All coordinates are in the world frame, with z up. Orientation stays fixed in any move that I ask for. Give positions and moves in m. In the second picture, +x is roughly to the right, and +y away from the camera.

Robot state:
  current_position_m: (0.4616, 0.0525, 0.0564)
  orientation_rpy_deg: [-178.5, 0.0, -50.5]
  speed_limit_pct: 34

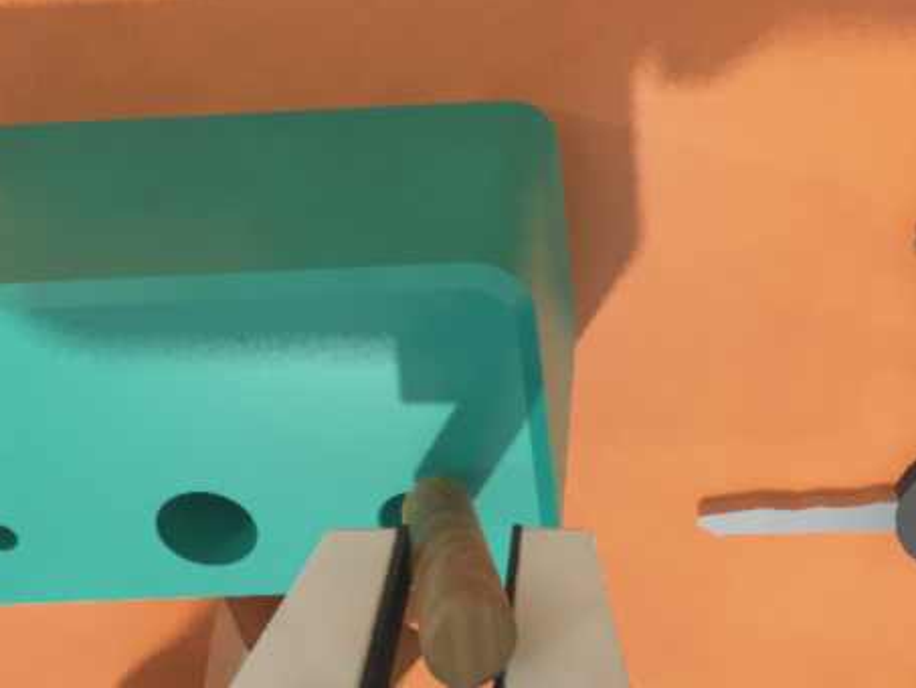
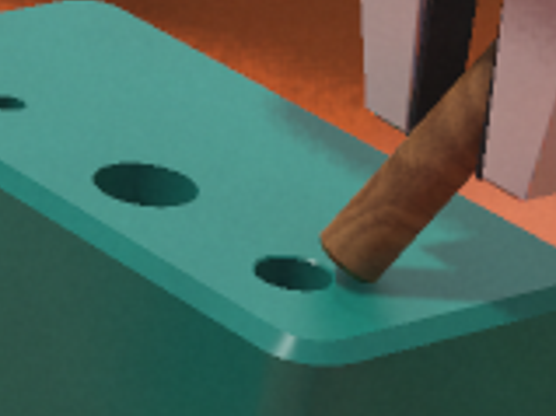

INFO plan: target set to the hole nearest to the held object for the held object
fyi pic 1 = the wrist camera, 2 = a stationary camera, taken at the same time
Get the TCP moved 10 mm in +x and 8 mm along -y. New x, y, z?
(0.4716, 0.0445, 0.0564)
